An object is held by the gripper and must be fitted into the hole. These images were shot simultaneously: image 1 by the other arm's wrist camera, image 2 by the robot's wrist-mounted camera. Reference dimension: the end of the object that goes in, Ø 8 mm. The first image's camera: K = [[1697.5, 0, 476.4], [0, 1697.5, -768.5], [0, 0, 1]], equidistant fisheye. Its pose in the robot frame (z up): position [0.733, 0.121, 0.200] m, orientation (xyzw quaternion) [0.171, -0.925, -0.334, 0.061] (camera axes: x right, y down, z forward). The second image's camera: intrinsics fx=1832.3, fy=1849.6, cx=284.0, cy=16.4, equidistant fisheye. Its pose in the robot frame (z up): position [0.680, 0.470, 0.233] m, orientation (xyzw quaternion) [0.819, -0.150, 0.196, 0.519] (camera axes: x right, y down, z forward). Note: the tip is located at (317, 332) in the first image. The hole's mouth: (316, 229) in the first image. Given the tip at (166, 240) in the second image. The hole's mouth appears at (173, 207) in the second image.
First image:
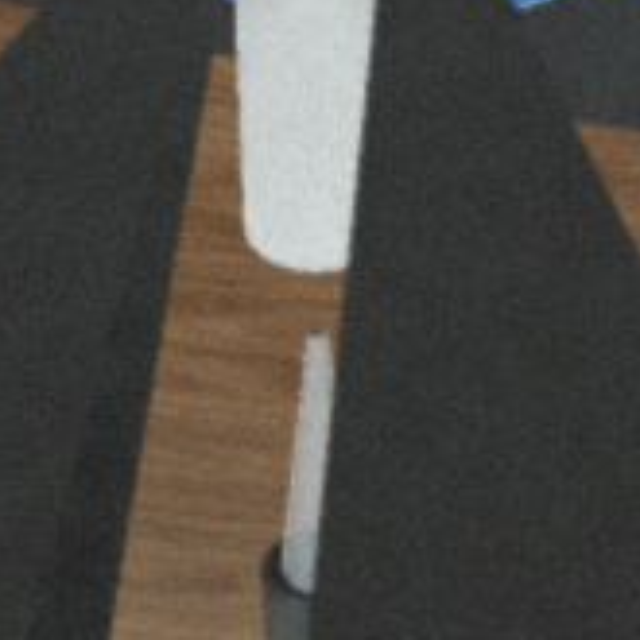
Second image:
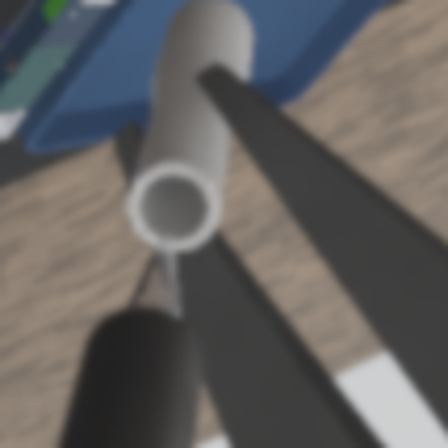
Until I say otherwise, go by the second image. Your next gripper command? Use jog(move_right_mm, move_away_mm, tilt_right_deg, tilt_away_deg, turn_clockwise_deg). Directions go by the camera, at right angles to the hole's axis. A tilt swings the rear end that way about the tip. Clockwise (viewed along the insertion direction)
jog(0.0, 0.2, 0, 0, 0)
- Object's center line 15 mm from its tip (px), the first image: (320, 444)
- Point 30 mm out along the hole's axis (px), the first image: (322, 464)
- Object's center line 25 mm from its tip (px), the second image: (150, 324)
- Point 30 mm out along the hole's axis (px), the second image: (154, 299)
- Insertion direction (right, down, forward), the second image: [0.01, -0.23, 0.97]
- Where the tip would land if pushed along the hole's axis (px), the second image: (173, 206)
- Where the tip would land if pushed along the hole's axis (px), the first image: (314, 228)
